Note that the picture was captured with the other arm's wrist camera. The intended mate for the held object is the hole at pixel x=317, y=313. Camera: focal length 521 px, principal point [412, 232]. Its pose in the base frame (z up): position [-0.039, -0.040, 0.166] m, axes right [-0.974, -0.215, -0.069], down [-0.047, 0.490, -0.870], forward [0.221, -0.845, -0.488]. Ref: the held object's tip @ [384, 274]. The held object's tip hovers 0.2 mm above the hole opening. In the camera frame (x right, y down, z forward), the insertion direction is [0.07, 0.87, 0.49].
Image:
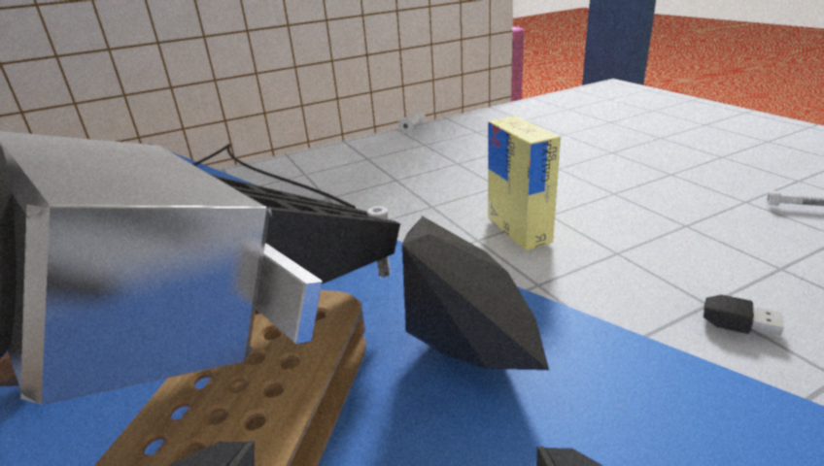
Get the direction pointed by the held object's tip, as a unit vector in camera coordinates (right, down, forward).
[0.07, 0.87, 0.49]

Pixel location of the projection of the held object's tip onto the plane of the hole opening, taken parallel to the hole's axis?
[384, 274]

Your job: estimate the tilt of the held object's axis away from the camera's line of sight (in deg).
57

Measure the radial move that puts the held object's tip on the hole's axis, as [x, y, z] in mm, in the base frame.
[22.1, 33.9, 0.0]

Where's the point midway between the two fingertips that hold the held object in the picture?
[387, 233]

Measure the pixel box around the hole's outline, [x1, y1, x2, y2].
[308, 308, 325, 319]

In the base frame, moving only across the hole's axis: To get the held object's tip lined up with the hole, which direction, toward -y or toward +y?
+y

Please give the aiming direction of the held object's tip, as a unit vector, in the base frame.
[0.00, 0.00, -1.00]

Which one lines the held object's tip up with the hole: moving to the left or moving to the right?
Left

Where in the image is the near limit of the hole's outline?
[317, 318]

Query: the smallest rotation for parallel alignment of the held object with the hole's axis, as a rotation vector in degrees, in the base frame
[0, 0, 0]

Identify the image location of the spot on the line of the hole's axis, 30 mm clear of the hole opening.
[305, 256]

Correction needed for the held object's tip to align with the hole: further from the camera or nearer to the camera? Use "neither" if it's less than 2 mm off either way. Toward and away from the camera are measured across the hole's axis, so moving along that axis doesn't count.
Nearer
